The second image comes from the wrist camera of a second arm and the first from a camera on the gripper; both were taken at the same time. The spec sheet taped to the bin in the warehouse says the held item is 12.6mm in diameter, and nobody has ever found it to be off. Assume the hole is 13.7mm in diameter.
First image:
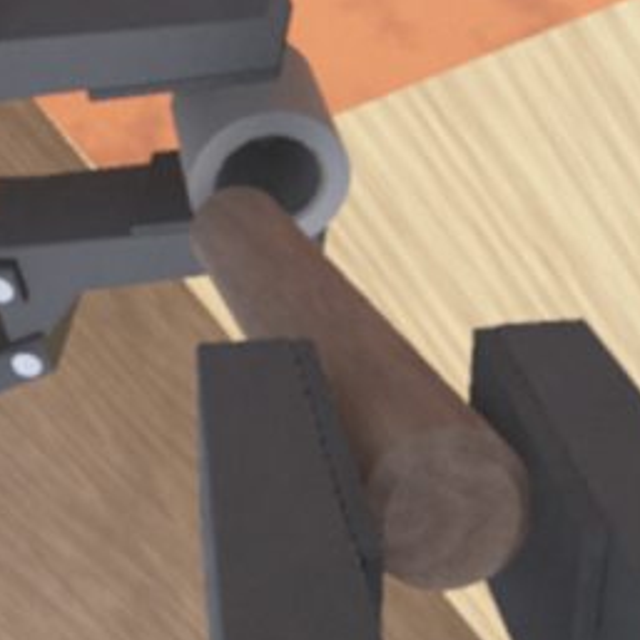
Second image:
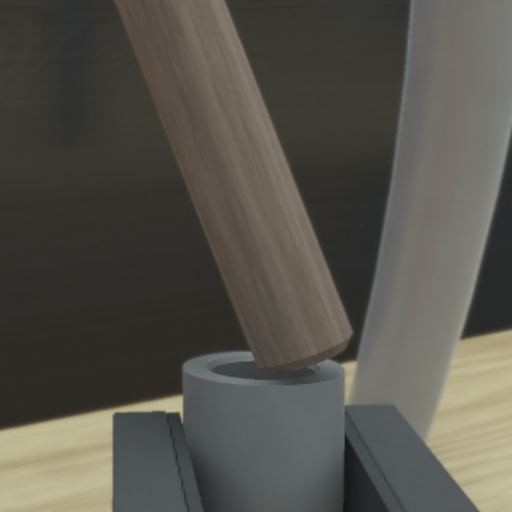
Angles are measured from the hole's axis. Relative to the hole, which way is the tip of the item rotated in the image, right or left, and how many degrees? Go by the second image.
Right, 21 degrees
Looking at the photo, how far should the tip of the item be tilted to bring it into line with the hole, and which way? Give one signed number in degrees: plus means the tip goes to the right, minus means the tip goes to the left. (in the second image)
-21°
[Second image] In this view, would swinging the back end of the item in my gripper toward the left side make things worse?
Yes
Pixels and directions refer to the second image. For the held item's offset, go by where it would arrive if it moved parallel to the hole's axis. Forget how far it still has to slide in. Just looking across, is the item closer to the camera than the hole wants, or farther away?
closer
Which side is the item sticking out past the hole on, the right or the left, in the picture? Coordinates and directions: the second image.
right
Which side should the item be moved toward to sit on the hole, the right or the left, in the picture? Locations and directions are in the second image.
left
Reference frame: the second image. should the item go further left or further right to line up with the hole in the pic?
further left
